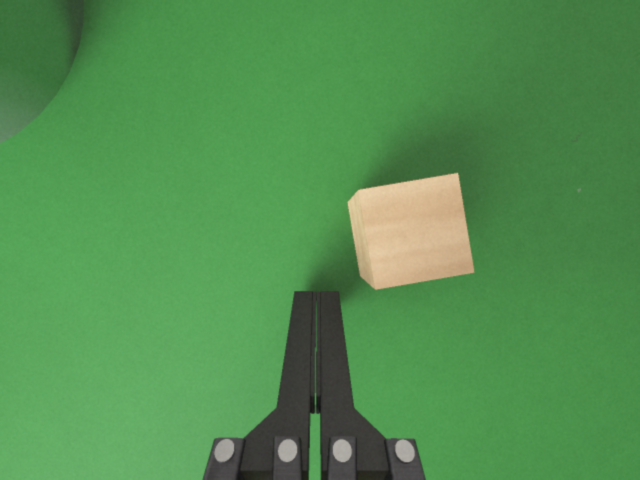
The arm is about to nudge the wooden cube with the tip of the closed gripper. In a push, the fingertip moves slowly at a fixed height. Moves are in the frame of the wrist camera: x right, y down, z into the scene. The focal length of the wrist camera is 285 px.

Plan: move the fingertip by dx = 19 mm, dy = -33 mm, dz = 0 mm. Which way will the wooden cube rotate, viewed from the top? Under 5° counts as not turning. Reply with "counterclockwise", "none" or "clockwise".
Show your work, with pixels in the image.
The push goes from (316, 301) to (362, 220).
In the image, it goes mostly up.
The center of mass is at (401, 232). Projected to the push's height, it's at (394, 232).
The push's line passes left of the center of mass.
Pushing up, left of the center of mass, turns it clockwise.
Answer: clockwise

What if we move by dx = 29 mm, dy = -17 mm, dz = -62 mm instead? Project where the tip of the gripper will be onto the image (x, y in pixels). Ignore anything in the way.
(467, 279)

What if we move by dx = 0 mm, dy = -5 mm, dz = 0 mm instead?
(316, 288)

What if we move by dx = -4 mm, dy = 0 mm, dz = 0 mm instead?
(306, 301)

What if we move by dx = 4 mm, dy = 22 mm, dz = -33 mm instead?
(330, 403)
